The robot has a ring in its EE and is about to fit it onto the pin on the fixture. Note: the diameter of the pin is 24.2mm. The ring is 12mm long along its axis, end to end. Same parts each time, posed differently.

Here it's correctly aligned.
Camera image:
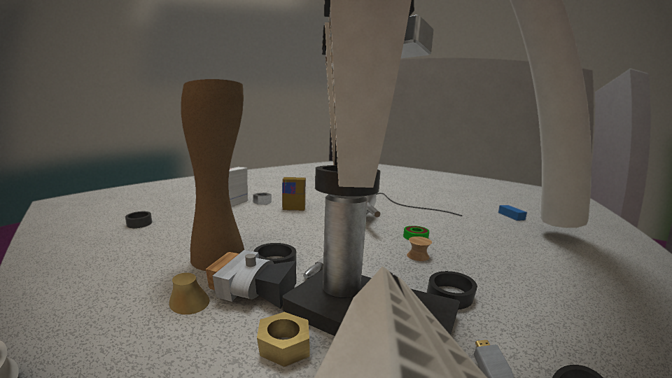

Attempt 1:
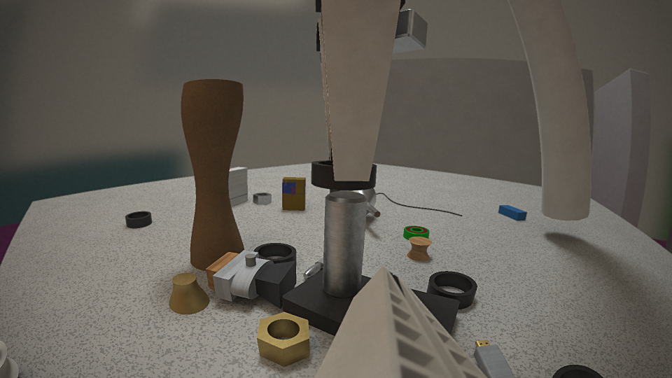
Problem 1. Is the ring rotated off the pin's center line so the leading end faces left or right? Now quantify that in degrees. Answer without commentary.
0°

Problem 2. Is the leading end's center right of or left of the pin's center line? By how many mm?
left, 2.2 mm

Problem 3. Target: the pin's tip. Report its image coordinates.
[346, 194]

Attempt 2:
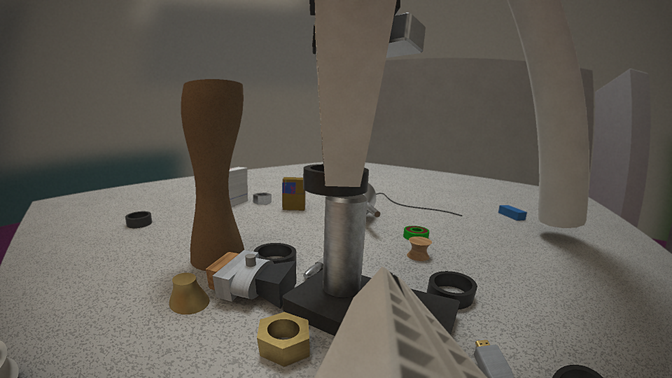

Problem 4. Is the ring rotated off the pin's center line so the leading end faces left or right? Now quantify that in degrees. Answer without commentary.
0°

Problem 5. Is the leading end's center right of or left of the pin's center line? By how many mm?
left, 6.5 mm

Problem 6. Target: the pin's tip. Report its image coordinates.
[346, 194]
